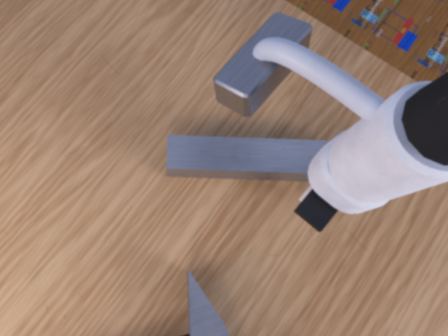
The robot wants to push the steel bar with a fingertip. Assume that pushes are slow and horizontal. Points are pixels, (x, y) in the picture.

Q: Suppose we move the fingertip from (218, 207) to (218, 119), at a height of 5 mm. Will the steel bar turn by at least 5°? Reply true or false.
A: true
